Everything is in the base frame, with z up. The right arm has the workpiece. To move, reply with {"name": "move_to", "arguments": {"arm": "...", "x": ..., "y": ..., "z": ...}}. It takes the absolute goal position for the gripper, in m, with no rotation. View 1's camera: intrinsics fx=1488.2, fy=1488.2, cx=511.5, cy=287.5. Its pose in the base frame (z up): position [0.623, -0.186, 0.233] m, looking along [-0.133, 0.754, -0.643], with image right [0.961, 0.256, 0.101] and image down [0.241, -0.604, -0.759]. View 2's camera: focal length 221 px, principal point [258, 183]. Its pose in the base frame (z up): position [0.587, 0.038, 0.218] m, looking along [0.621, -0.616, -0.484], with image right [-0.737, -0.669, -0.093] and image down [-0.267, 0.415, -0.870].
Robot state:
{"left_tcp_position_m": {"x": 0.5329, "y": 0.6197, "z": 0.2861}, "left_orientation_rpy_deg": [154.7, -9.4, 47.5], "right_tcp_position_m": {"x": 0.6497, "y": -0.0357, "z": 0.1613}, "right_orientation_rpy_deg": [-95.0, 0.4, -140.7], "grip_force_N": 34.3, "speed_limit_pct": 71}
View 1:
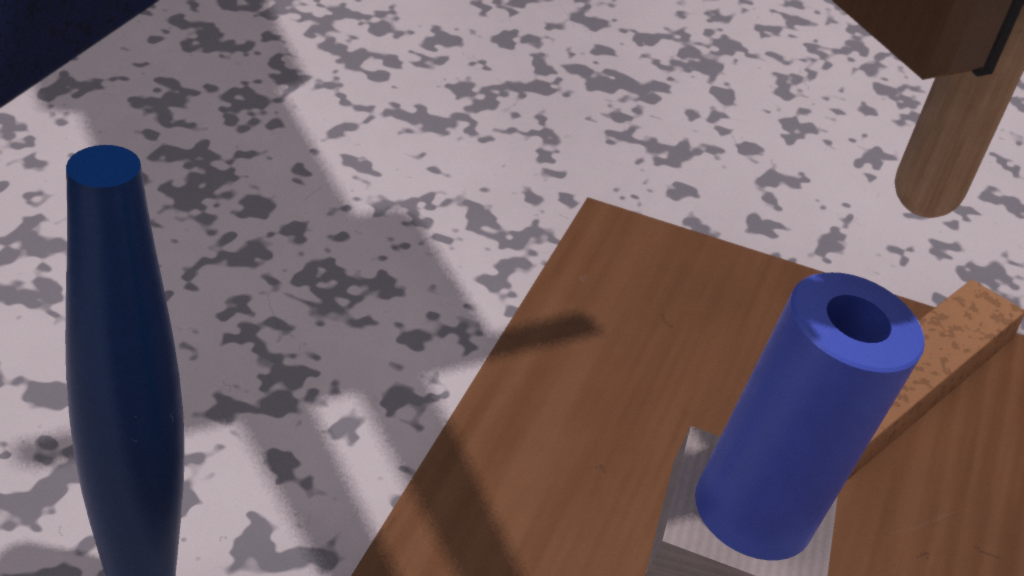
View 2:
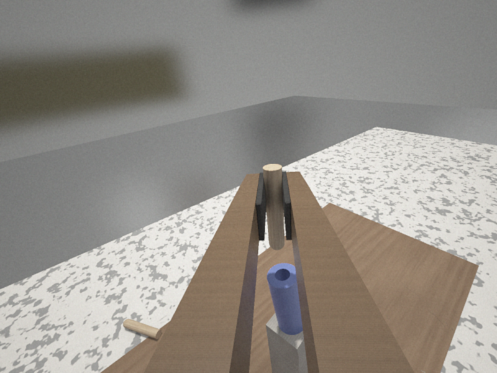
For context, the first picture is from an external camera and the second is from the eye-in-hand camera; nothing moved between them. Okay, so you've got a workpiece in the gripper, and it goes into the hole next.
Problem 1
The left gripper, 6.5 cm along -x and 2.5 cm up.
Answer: {"name": "move_to", "arguments": {"arm": "left", "x": 0.4679, "y": 0.6197, "z": 0.3111}}

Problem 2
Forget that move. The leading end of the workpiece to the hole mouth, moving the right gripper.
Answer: {"name": "move_to", "arguments": {"arm": "right", "x": 0.6470, "y": -0.0356, "z": 0.1421}}
